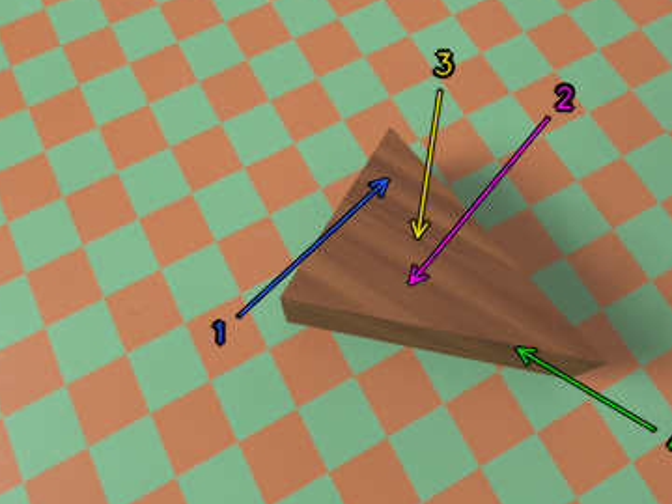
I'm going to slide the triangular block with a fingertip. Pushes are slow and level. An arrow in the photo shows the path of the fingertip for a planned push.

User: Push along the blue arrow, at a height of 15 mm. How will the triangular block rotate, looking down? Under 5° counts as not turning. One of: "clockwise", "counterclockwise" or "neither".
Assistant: clockwise
